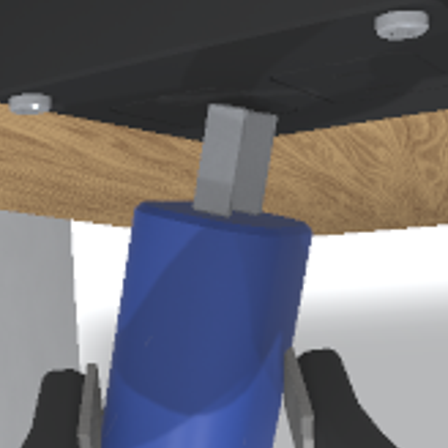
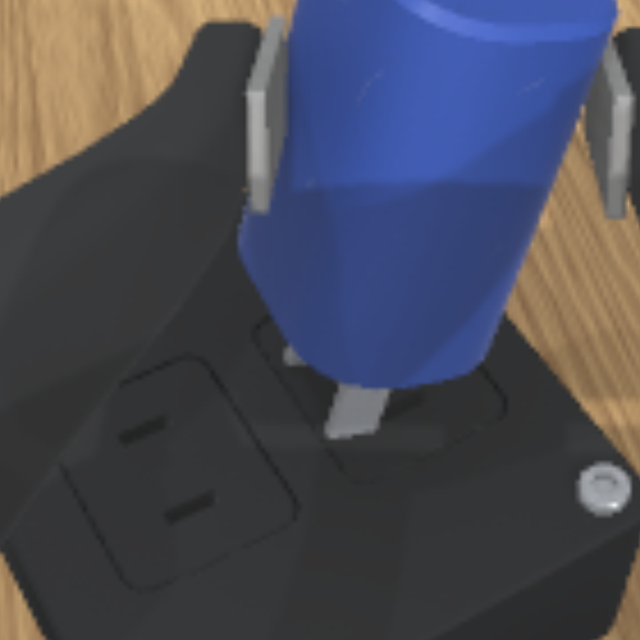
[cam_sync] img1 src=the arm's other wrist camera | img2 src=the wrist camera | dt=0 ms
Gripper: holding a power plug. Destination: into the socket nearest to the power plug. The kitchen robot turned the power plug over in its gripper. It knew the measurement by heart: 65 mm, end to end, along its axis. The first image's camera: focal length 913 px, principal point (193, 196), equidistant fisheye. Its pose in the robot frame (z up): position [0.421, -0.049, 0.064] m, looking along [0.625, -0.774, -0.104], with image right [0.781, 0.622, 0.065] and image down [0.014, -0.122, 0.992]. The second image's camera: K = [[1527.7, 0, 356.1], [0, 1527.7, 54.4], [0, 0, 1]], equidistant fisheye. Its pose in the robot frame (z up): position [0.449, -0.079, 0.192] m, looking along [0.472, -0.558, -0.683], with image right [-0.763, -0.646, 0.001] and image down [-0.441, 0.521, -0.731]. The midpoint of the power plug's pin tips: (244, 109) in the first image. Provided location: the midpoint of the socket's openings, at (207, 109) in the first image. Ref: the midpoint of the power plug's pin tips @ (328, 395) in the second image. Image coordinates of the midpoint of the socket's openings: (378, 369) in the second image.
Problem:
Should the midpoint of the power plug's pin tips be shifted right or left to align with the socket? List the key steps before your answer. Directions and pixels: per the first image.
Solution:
Tip at (244, 109), socket at (207, 109)
Gap along the axis ≈ 1.3 mm
Pushed straight in, it lands at (244, 101)
Its miss has a component of 37.6 px right
Scale that way ≈ 5.94 px/mm
Offset = 37.6 / 5.94 = 6.3 mm
Answer: left

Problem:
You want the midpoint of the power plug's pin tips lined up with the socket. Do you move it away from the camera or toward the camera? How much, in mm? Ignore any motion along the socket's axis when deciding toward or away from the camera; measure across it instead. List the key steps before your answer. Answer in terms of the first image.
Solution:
The first image: tip at (244, 109), socket at (207, 109)
The second image: tip at (328, 395), socket at (378, 369)
Let g be the gap along the axis, d the offset away from the first image's camera, and s the offset to the right in the first image
s ≈ 6.3 mm
In the first image it looks 0.3 mm out along the axis: 0.98 g + 0.2 d = 0.3
In the second image it looks -3.5 mm out along the axis: 0.58 g + 0.82 d - 0.04 s = -3.5
Solving: g = 1.3 mm, d = -4.9 mm
Answer: away, 4.9 mm

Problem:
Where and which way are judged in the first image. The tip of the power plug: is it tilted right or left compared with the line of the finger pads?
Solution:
right

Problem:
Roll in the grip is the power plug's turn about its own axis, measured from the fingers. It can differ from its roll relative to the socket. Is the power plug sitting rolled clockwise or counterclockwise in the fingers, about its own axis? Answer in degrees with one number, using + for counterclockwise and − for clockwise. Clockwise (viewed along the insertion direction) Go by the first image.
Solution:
28

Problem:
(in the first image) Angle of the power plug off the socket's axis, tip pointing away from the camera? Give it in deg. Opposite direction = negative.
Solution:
-10

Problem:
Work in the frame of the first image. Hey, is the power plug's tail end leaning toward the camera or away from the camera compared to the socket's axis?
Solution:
away

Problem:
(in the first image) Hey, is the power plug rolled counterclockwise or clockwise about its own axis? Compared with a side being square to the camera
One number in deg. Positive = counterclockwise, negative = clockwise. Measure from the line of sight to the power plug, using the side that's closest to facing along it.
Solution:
23

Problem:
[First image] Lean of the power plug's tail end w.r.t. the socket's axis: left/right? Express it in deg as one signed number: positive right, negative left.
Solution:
-13

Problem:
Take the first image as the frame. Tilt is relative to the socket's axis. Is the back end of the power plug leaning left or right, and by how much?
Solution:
Left, 13°
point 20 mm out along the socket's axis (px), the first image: (215, 226)
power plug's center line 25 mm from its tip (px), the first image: (220, 257)
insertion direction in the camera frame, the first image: [-0.07, -0.99, 0.10]
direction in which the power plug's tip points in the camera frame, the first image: [0.16, -0.98, -0.08]
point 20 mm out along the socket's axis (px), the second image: (380, 270)
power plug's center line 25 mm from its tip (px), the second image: (376, 245)
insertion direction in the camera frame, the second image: [0.00, 0.73, 0.68]
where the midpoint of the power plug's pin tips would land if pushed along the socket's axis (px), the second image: (328, 401)
